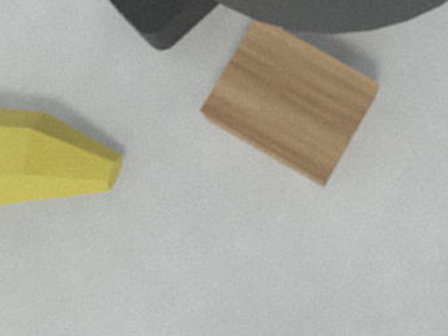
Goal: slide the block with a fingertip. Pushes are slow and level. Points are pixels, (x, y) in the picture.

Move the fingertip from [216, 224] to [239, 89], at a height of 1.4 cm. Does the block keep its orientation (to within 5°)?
No
